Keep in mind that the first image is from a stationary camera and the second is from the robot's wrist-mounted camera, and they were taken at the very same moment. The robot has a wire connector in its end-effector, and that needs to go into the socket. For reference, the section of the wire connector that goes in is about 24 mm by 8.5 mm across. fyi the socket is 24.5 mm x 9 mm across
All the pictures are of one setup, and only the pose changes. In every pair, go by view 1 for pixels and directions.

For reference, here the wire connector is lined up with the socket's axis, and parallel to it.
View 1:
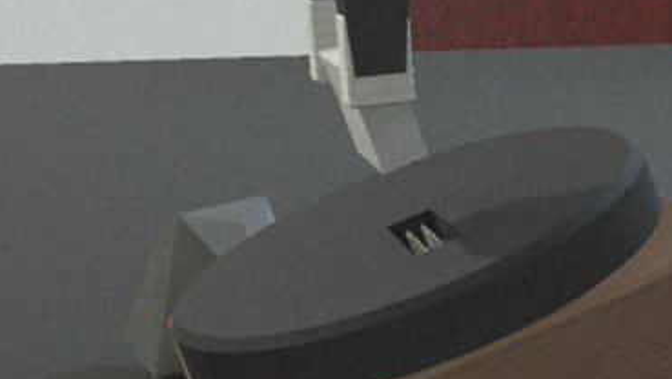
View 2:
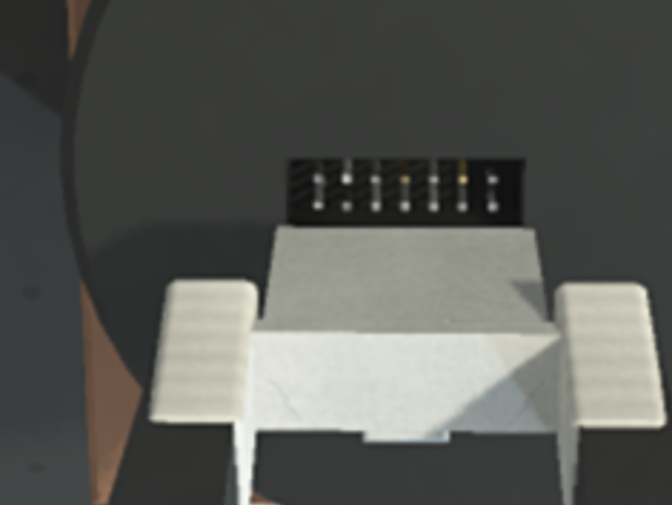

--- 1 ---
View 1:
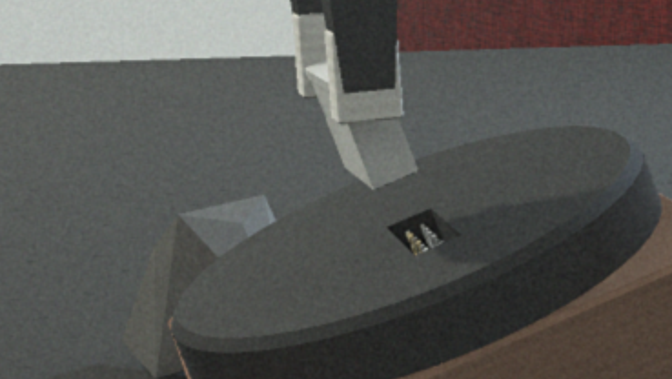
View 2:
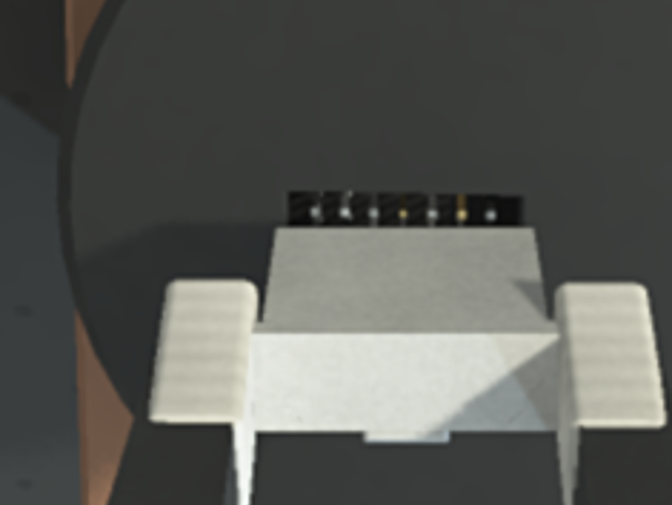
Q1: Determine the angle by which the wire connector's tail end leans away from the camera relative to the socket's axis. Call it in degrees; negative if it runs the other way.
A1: 0.0
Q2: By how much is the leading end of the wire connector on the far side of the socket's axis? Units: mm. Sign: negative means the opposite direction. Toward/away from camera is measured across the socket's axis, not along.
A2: -0.2
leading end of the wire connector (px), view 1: x=381, y=170
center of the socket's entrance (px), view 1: x=422, y=231

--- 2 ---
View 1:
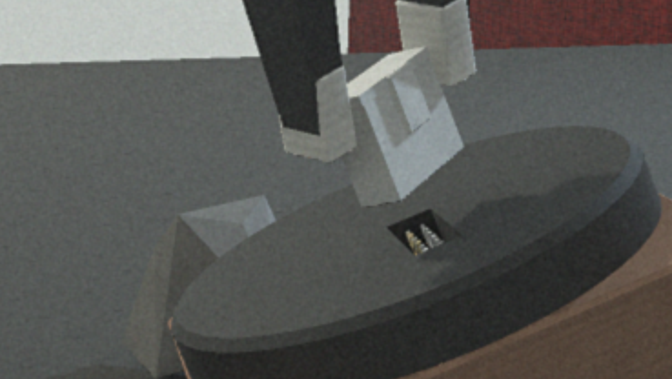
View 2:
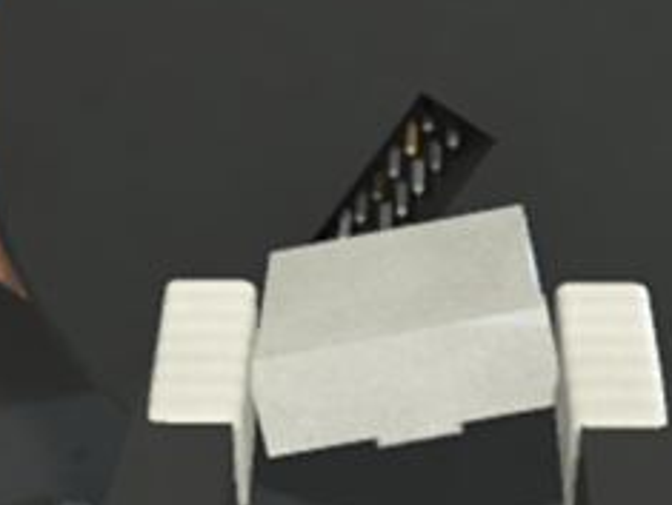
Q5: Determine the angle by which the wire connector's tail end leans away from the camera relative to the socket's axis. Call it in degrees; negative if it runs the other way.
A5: 0.0
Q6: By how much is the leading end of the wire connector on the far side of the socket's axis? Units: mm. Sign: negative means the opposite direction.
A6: 0.1
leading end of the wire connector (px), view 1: x=414, y=178
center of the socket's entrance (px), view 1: x=422, y=231

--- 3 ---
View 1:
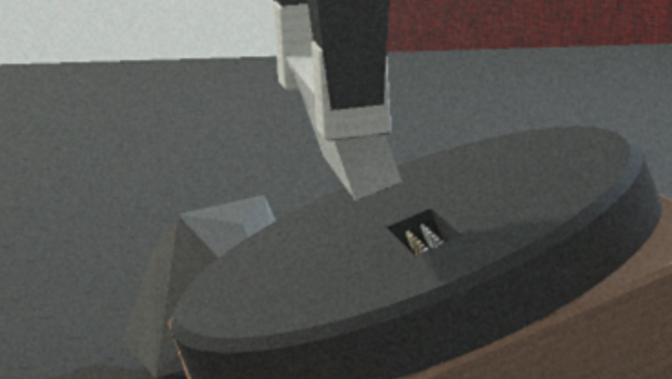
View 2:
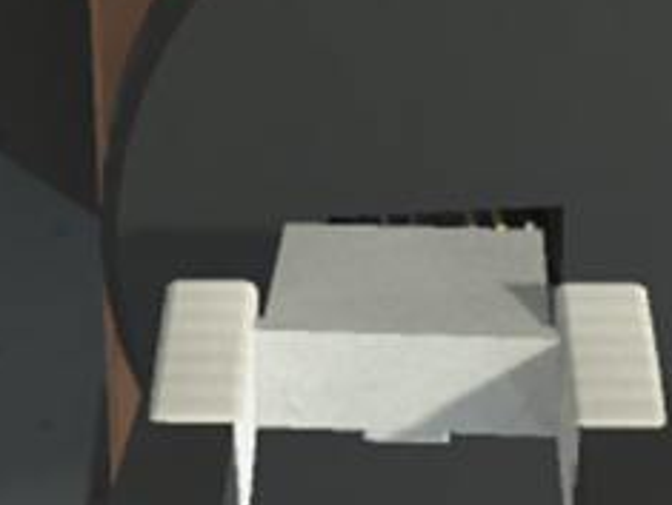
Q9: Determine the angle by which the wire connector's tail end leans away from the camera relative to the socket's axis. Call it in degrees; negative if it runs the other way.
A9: -9.3
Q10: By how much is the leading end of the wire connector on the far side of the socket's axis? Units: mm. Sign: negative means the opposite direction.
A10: -6.4
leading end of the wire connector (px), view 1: x=361, y=169
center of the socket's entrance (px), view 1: x=422, y=231

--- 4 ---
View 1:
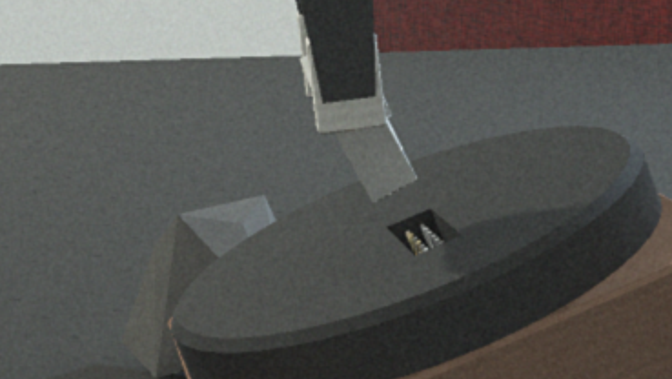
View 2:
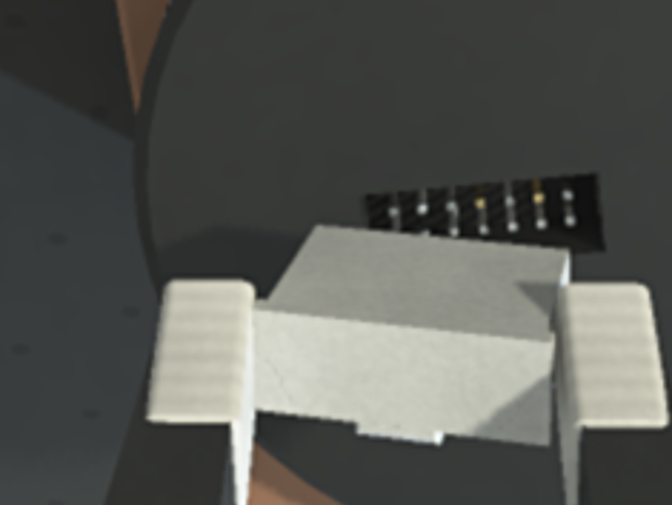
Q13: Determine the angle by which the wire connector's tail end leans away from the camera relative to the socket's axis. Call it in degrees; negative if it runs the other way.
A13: -11.6
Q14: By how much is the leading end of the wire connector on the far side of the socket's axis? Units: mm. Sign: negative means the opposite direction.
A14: -4.5
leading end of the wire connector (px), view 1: x=383, y=165
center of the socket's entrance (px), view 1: x=422, y=231

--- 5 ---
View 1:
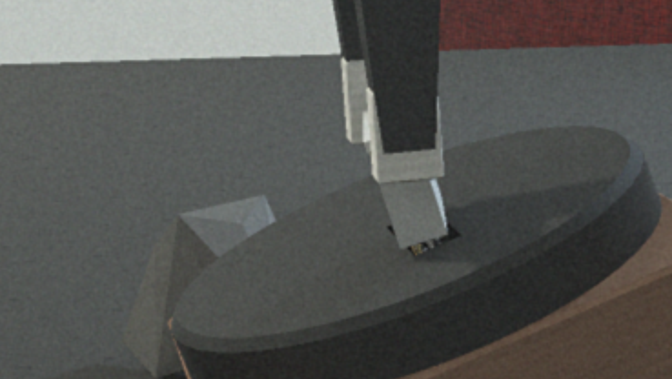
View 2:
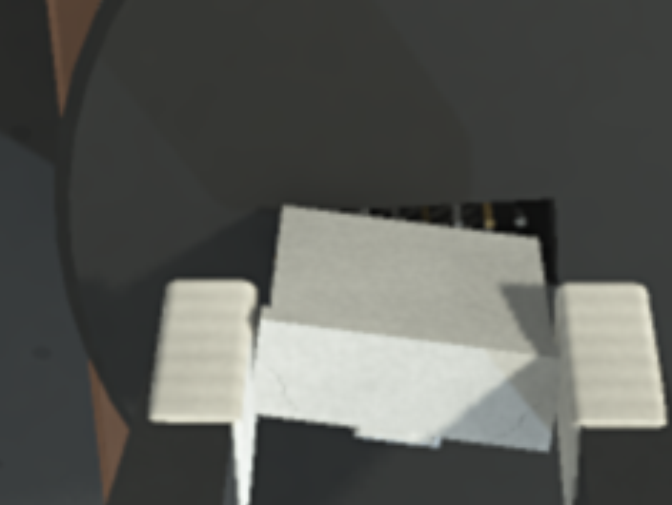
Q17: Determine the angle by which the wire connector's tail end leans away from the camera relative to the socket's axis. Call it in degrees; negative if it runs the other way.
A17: -0.4
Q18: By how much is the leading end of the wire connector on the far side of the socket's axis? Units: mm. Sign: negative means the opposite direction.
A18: -2.3
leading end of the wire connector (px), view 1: x=422, y=223
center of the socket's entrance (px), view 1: x=422, y=231
